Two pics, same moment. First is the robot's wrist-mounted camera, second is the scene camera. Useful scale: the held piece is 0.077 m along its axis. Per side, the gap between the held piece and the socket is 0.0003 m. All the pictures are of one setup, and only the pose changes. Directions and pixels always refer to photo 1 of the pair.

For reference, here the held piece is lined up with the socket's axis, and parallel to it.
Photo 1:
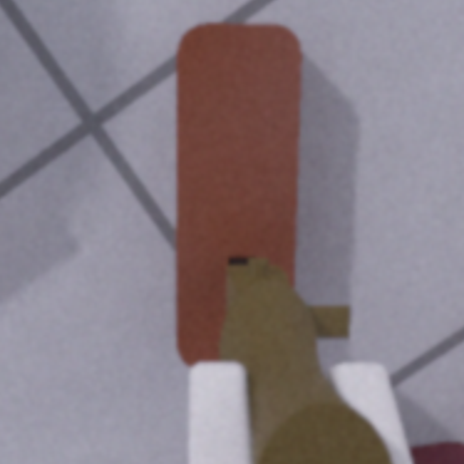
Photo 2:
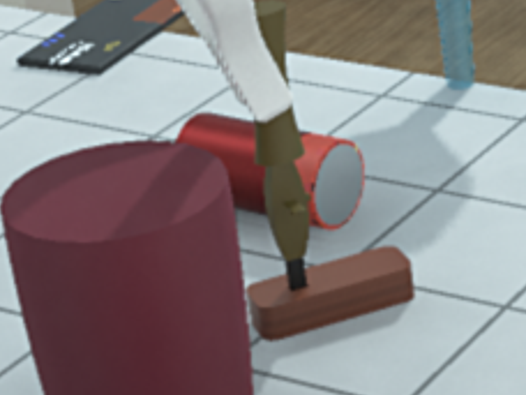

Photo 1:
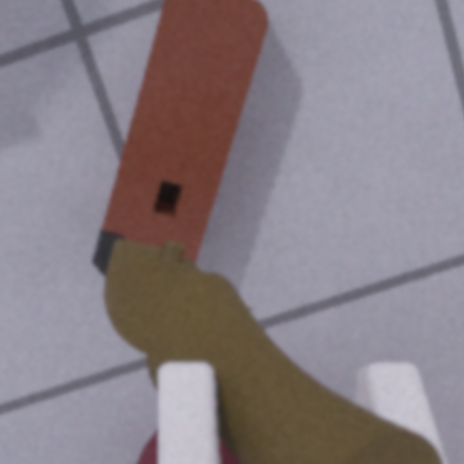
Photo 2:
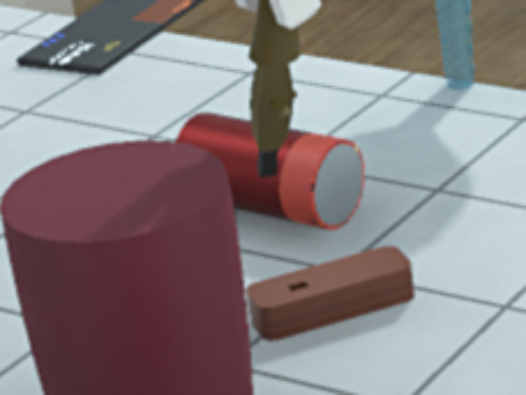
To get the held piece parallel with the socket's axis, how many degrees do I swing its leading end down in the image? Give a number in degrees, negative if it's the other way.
0
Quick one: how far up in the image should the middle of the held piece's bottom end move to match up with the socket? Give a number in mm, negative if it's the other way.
0
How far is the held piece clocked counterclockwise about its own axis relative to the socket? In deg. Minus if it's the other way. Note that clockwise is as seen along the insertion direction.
0
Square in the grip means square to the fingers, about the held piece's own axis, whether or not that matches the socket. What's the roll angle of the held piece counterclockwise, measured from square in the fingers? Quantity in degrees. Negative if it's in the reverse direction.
-16
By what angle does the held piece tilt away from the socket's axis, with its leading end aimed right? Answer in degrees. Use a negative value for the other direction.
-17
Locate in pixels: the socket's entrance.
(168, 198)
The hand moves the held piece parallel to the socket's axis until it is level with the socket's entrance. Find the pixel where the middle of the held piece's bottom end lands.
(119, 198)
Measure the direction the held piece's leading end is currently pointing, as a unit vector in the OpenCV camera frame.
[-0.29, -0.34, 0.90]

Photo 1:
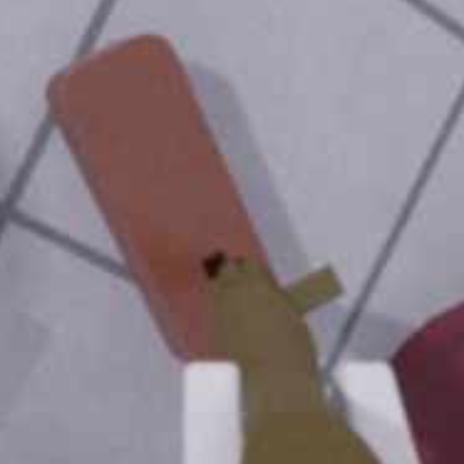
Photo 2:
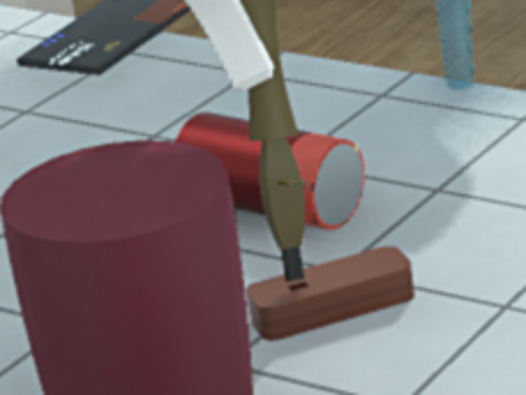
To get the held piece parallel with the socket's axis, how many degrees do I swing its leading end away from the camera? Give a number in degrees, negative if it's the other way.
-18
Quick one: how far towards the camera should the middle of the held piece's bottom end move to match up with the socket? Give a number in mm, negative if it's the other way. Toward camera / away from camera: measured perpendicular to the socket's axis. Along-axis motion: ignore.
2
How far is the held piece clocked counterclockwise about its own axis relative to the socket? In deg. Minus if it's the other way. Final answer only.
3
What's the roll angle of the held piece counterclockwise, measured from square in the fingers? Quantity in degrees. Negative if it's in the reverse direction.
29
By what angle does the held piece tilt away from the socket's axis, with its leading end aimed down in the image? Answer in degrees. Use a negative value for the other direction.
-9
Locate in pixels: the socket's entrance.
(219, 272)
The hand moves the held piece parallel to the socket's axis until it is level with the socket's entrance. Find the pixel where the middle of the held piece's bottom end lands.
(231, 273)
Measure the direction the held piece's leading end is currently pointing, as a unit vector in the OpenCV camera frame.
[-0.02, -0.28, 0.96]

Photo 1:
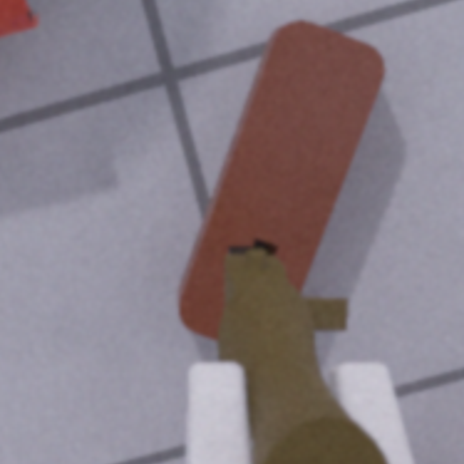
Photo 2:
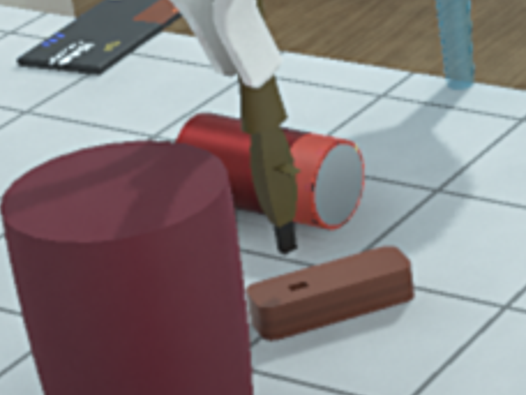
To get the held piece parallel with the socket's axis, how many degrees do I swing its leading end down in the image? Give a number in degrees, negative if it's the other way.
3
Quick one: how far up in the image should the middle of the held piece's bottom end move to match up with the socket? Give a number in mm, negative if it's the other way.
-1
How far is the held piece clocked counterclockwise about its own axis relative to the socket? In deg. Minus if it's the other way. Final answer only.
19
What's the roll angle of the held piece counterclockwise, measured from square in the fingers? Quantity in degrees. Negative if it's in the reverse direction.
0
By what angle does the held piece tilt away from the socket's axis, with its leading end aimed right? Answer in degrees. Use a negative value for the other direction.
0
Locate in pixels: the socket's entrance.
(260, 259)
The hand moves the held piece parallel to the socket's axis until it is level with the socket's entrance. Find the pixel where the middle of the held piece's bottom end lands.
(234, 252)
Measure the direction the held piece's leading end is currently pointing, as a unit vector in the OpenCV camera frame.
[-0.03, -0.31, 0.95]

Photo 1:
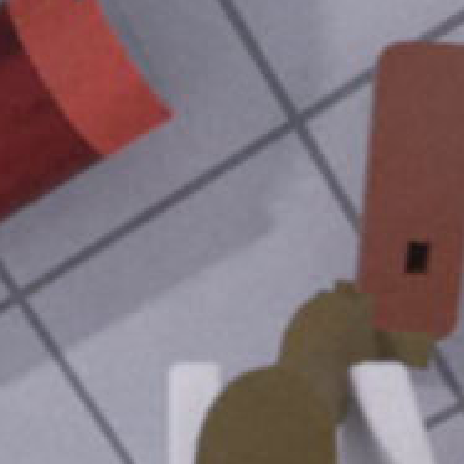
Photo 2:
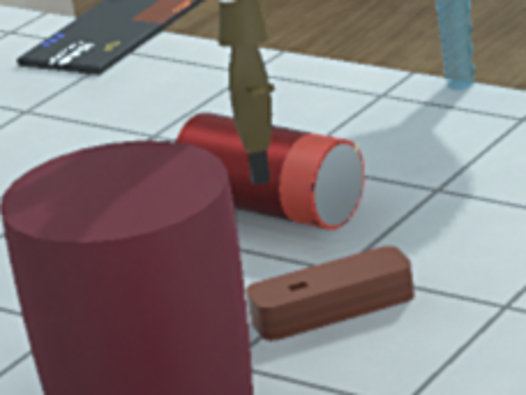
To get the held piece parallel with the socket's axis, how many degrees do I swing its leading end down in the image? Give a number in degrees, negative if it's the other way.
-4
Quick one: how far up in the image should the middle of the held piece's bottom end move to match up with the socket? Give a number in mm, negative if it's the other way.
2
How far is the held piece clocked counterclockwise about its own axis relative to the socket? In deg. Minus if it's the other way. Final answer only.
-1
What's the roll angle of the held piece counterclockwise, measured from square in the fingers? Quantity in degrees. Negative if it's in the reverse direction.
-4
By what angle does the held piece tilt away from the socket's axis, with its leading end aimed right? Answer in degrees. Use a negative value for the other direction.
7
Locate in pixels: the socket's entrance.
(417, 258)
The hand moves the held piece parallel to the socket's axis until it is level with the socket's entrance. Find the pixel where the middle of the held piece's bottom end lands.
(347, 273)
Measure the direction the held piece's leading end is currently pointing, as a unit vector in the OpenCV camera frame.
[0.21, -0.19, 0.96]

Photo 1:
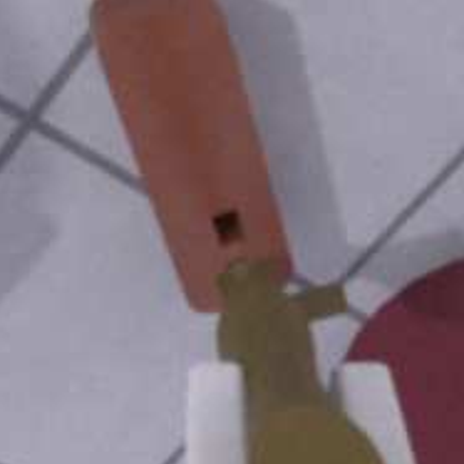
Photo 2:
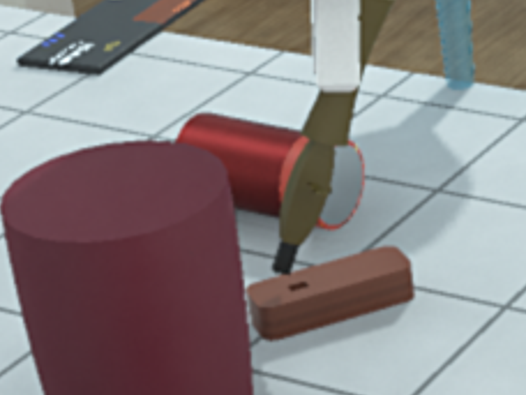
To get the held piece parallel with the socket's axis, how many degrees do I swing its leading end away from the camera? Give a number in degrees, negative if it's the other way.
-26
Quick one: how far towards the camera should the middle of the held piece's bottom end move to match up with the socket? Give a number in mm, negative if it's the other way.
4
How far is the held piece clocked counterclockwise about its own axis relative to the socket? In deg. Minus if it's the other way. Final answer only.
-2
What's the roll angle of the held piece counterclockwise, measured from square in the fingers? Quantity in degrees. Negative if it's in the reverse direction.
17
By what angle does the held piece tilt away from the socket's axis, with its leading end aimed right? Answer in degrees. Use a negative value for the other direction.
0
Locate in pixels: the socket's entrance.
(228, 228)
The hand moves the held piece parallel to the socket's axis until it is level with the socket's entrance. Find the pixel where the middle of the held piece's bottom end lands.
(232, 253)
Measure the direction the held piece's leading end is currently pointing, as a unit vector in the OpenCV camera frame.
[-0.02, -0.28, 0.96]
